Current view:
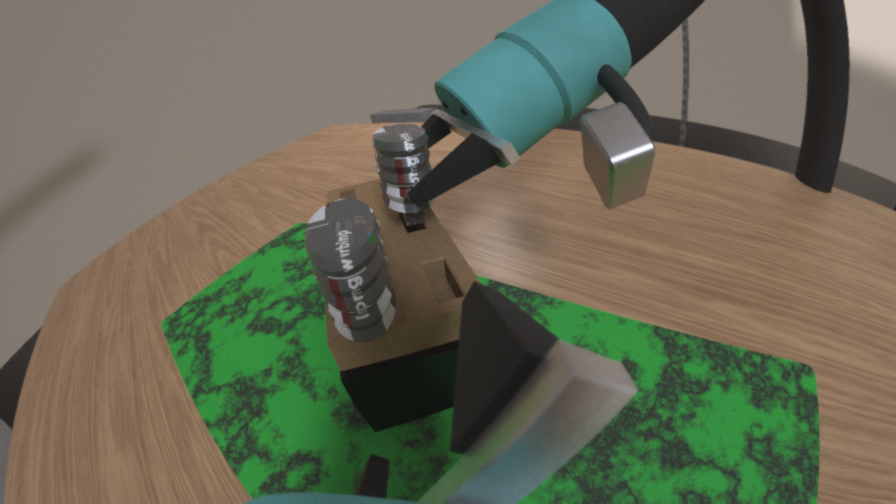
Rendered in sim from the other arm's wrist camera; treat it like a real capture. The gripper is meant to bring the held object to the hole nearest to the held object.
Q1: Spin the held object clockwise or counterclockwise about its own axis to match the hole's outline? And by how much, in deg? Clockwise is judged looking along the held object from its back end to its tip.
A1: 0 degrees
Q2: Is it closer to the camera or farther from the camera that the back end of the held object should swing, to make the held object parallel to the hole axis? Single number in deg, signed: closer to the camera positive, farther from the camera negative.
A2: 0
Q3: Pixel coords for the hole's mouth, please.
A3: [411, 219]
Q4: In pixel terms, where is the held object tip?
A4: [410, 214]
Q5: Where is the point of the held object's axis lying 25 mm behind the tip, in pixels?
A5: [405, 177]
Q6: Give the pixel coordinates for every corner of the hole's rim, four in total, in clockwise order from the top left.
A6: [398, 211], [414, 207], [426, 227], [407, 232]
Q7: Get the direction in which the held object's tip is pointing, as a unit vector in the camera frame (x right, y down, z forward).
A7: [0.09, 0.84, 0.53]
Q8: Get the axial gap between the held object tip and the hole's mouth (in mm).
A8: 3.5
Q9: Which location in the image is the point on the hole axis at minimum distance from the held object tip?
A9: [410, 214]
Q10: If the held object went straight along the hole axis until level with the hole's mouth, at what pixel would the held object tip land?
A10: [411, 219]
